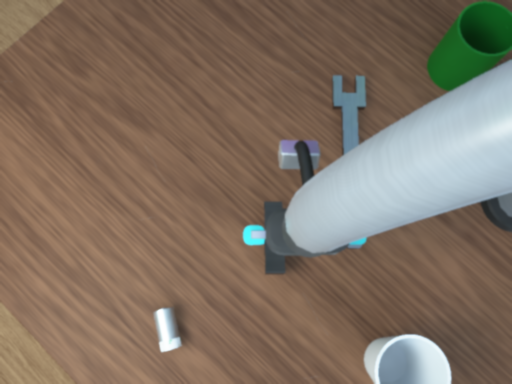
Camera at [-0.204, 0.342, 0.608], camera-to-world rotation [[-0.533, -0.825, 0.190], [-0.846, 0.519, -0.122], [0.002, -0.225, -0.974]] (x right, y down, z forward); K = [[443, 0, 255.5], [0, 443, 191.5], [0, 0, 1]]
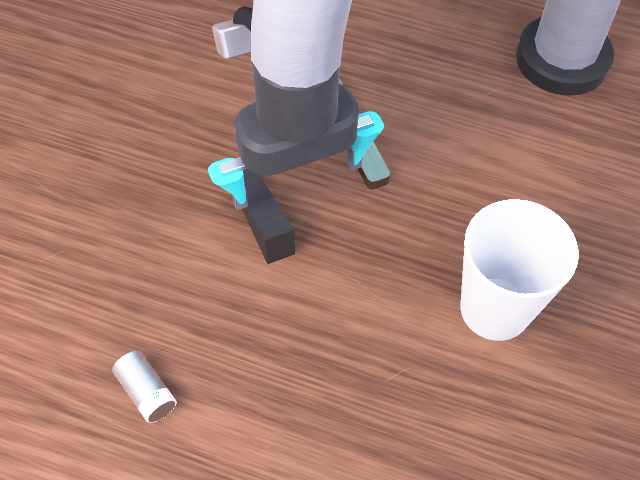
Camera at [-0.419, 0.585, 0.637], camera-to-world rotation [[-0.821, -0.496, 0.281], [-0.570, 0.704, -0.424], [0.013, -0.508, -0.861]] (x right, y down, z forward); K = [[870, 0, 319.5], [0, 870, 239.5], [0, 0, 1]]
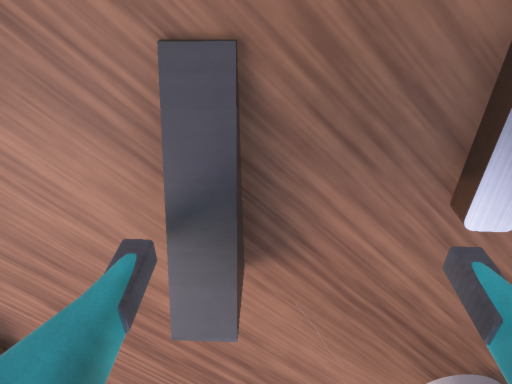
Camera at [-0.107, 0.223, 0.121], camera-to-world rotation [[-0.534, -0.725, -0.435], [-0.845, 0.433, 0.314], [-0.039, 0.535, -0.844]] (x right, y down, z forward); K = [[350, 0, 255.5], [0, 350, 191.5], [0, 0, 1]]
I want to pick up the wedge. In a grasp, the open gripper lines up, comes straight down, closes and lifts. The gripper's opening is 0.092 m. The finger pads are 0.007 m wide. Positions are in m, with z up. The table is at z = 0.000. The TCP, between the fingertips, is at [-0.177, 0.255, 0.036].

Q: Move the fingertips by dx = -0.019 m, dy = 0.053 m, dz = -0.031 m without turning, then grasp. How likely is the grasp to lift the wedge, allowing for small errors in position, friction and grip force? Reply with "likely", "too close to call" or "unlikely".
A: too close to call

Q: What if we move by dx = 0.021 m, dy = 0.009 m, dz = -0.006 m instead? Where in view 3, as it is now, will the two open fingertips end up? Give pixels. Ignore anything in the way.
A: [97, 205] and [388, 211]

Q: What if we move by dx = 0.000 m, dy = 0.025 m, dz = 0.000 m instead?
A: [101, 278] and [370, 285]

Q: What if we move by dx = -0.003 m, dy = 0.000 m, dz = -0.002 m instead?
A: [163, 252] and [444, 259]
